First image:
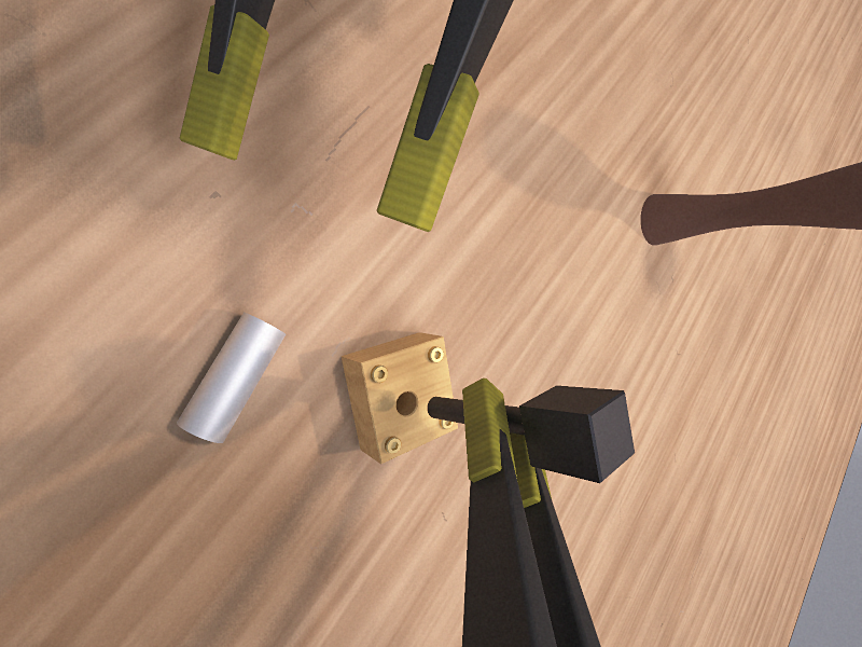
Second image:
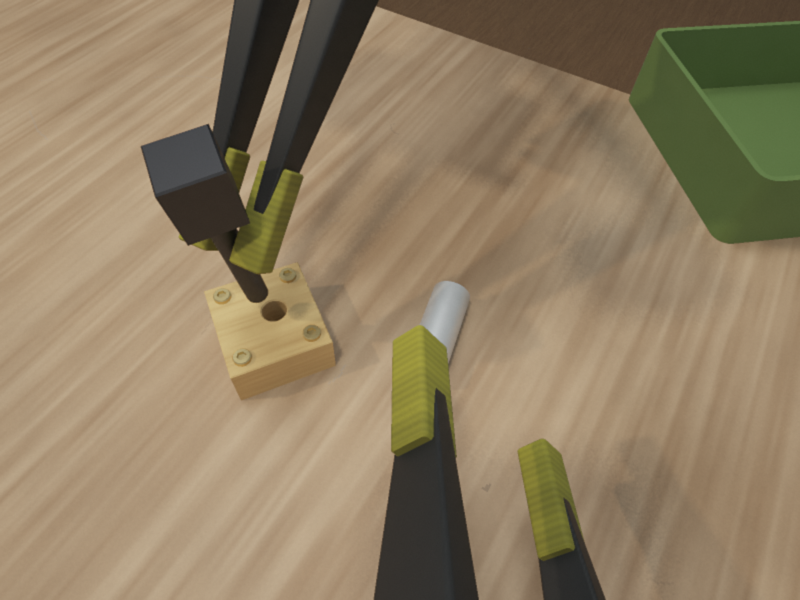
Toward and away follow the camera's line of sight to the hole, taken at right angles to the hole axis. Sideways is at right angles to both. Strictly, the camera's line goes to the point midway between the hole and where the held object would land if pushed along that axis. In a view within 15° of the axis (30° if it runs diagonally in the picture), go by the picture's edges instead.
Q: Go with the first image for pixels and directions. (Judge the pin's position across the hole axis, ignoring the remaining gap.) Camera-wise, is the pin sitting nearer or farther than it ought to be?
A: farther
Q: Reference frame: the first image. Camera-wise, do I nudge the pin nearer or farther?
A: nearer
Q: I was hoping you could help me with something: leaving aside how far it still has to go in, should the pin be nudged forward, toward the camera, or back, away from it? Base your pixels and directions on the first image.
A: forward
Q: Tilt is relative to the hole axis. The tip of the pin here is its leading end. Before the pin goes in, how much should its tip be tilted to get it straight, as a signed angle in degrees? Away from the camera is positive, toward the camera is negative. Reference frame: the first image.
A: +2°
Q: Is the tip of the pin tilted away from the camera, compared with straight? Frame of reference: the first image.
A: No
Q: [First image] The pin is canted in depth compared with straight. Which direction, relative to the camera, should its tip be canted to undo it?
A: Away from the camera
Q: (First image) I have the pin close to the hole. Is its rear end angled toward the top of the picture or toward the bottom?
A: Top
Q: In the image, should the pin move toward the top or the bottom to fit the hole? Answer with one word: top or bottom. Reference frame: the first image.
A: bottom
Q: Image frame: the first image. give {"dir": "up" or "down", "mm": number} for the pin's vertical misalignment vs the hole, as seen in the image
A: {"dir": "up", "mm": 2.6}
